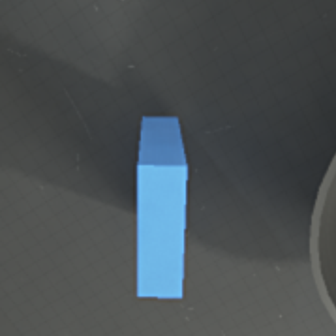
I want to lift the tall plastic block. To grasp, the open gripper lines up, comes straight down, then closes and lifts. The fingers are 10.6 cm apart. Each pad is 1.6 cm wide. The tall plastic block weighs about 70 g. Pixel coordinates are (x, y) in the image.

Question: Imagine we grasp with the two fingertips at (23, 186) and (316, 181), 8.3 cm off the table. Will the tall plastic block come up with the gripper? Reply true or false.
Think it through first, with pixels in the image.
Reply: Way in: clear.
The fingers overlap it by 0.4 cm from their tips.
Width at the pads: 1.6 cm
Once gripped, the pads press on it head-on.
Weight: about 70 g
Center of mass: (159, 196), 1.9 cm horizontally from the middle of where it's gripped
The pads can hold that.
Answer: true
